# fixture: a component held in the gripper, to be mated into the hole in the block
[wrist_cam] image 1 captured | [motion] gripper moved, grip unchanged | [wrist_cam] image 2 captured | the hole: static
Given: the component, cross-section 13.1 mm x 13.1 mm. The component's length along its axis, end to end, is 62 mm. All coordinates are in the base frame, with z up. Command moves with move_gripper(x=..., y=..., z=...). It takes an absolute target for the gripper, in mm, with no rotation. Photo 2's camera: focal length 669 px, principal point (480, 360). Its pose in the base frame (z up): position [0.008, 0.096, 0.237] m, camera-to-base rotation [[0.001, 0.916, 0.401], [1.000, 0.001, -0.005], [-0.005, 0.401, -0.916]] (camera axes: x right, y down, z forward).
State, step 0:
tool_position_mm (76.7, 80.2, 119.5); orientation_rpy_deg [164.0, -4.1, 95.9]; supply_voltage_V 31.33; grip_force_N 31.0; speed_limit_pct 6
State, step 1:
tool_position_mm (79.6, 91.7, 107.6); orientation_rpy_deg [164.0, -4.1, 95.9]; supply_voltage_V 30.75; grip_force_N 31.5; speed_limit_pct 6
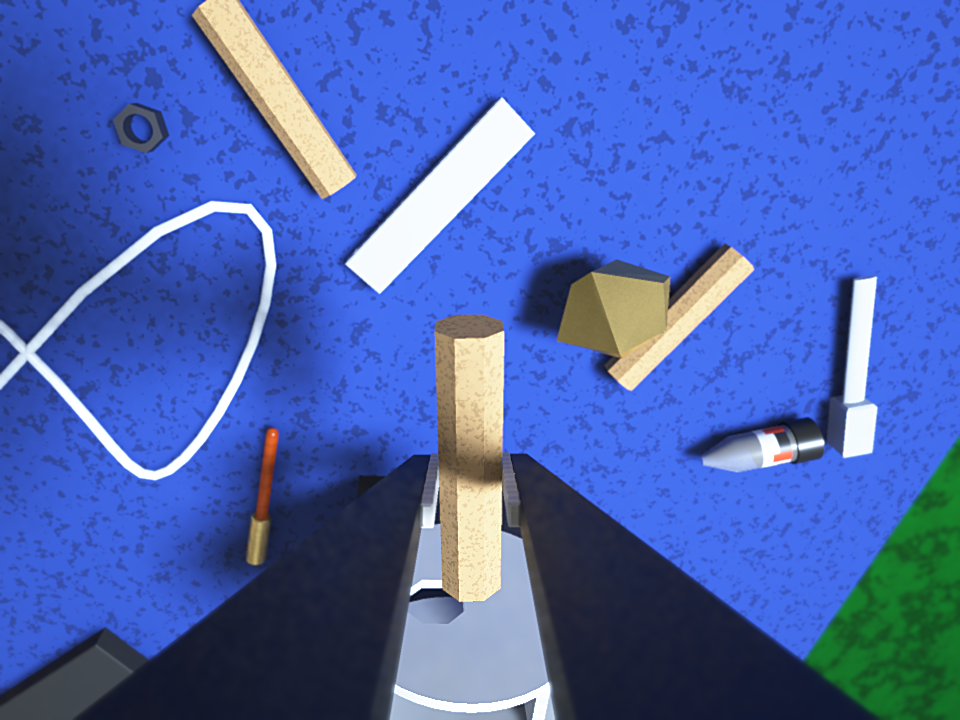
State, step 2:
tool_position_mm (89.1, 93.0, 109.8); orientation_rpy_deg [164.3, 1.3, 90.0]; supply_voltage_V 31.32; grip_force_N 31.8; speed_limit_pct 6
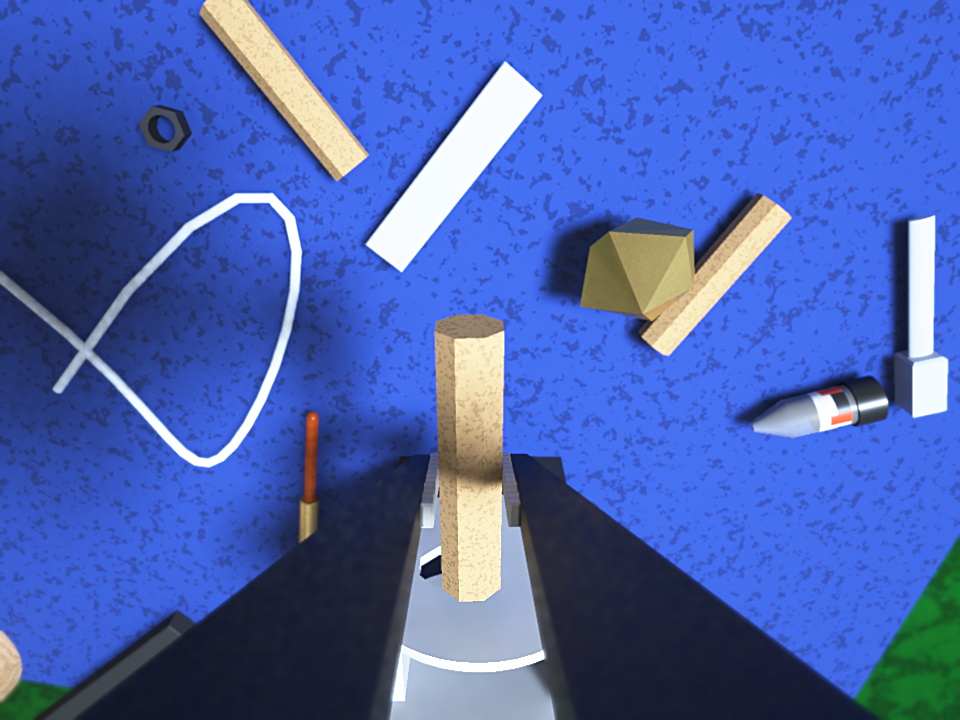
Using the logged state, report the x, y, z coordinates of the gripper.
(89.1, 93.0, 109.8)

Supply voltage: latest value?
31.32 V

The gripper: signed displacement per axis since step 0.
(12.4, 12.8, -9.7)
